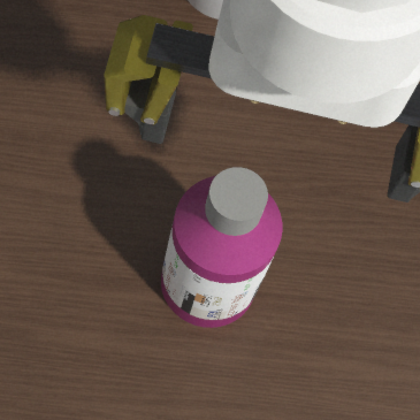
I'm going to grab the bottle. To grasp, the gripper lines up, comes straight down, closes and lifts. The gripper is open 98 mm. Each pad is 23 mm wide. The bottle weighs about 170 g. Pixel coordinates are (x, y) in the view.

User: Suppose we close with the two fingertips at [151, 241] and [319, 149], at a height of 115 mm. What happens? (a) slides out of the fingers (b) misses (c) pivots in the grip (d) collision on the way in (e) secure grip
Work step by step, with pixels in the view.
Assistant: Way in: clear.
The fingers overlap it by 11 mm from their tips.
Width at the pads: 27 mm
Once gripped, the pads press on it head-on.
Weight: about 170 g
Center of mass: [219, 249], 4 mm horizontally from the middle of where it's gripped
The pads can hold that.
Answer: e
